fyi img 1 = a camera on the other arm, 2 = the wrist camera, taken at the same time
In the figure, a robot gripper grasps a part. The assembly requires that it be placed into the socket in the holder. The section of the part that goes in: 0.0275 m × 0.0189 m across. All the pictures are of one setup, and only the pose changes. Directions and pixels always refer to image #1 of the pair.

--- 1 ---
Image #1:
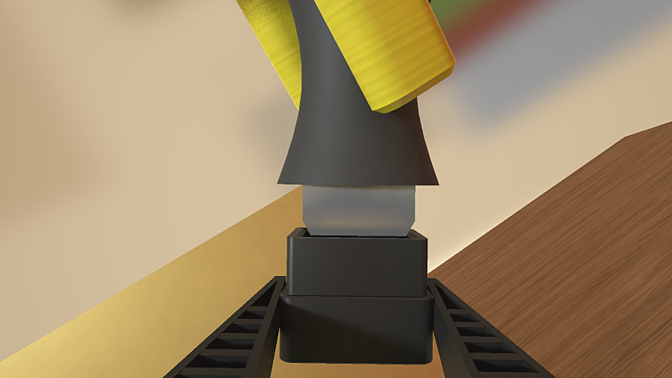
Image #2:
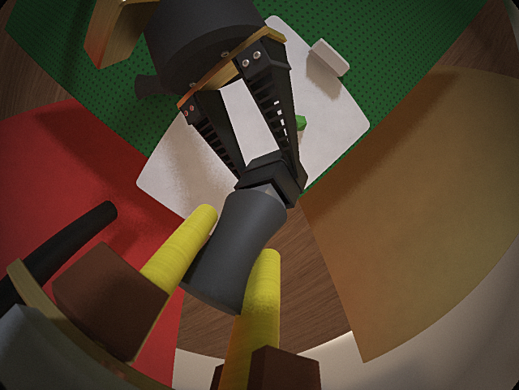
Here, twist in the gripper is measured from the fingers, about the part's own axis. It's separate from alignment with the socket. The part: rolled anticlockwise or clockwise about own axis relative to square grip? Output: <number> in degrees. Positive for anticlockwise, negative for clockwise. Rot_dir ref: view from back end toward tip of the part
-24

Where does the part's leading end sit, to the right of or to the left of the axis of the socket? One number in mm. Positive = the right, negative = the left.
0.3

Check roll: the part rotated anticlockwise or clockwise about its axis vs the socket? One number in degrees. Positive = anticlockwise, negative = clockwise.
0

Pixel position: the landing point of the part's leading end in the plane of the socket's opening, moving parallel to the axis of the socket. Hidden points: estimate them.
(357,232)

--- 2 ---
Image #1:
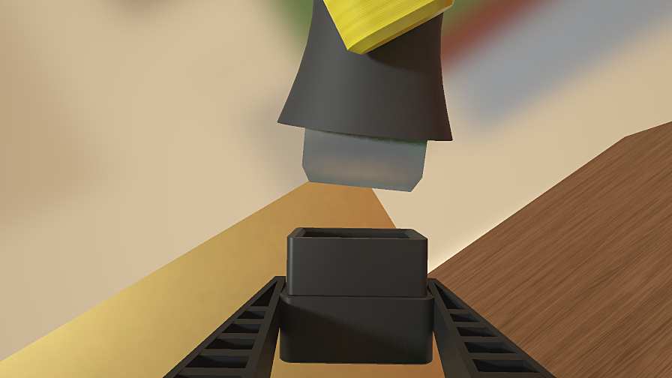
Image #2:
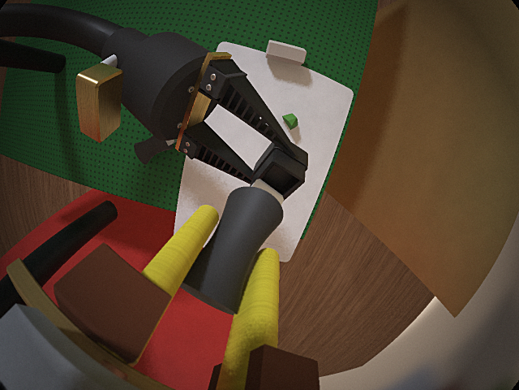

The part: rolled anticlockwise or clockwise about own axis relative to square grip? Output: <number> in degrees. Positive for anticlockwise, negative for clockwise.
1

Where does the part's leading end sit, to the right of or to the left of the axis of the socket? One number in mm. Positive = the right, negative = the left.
0.6

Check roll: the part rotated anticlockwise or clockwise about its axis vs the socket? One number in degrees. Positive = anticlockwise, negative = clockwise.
1

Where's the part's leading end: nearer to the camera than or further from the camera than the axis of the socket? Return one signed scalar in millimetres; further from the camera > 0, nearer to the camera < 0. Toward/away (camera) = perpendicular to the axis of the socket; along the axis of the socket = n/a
-7.2

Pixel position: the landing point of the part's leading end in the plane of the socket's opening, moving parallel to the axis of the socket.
(358,235)

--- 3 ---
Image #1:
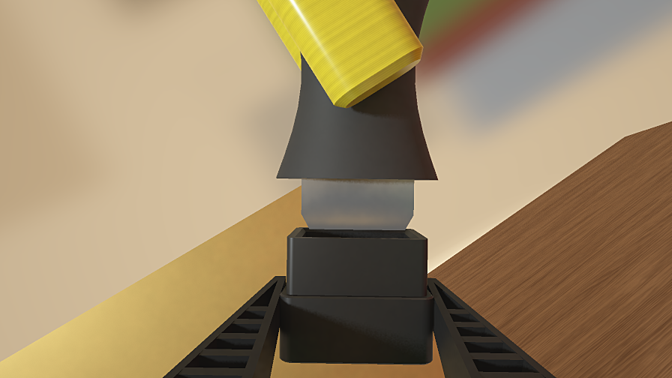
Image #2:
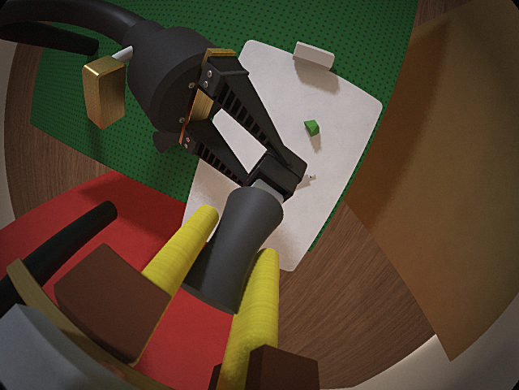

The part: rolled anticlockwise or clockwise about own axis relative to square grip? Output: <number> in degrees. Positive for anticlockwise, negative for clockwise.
0

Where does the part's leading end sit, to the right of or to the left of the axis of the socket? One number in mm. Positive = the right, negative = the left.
0.0

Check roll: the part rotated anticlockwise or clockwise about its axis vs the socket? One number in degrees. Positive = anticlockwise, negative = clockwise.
0

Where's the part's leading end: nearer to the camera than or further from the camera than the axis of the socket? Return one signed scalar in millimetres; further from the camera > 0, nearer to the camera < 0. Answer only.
0.0

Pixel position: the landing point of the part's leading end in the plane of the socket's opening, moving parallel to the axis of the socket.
(356,232)

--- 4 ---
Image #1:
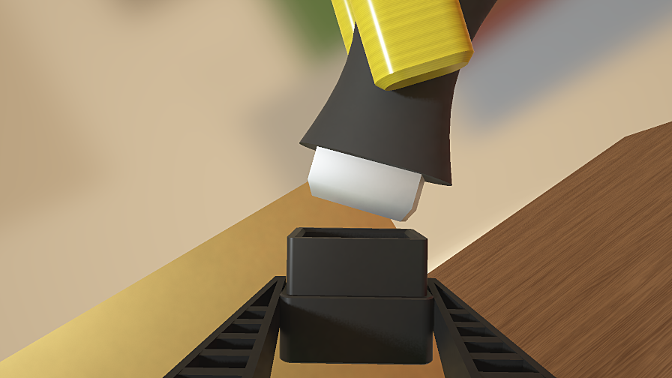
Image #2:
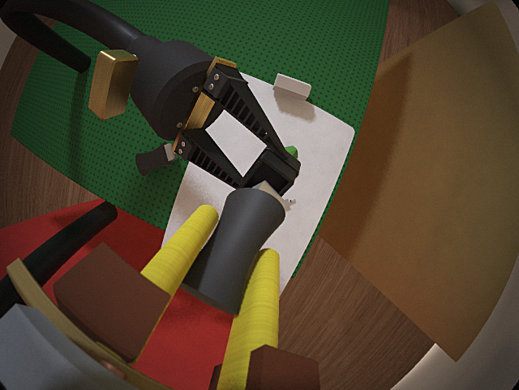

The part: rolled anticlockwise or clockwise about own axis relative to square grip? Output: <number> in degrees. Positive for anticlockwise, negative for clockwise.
-13

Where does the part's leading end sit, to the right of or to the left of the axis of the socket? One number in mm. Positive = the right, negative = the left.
1.2

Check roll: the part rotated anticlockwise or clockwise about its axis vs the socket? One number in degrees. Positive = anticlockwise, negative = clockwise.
-13

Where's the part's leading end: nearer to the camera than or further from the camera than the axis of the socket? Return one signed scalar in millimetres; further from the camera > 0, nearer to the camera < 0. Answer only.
2.1

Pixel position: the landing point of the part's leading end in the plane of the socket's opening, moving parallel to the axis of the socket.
(360,232)

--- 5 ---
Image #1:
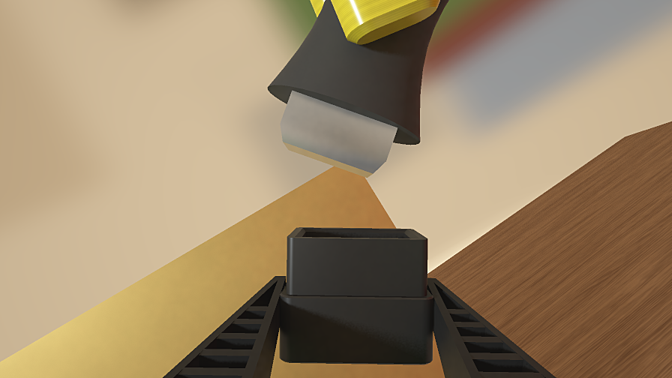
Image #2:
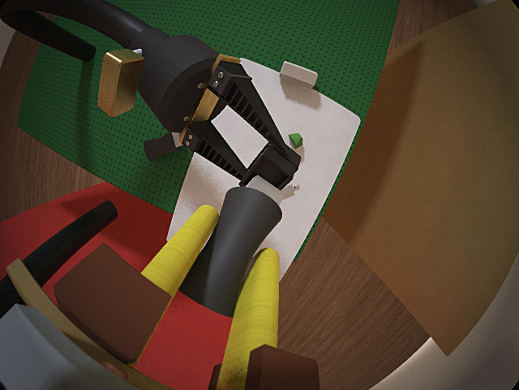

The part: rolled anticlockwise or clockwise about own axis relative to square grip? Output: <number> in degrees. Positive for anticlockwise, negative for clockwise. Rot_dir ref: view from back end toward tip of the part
-1

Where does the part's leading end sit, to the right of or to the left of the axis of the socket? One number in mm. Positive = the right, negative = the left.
-7.7

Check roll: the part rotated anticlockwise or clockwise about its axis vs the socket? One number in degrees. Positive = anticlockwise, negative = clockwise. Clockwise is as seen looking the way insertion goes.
1

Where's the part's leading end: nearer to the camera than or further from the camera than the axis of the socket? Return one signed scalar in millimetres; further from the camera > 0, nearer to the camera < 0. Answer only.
-0.3

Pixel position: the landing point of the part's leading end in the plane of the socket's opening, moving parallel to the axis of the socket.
(327,232)
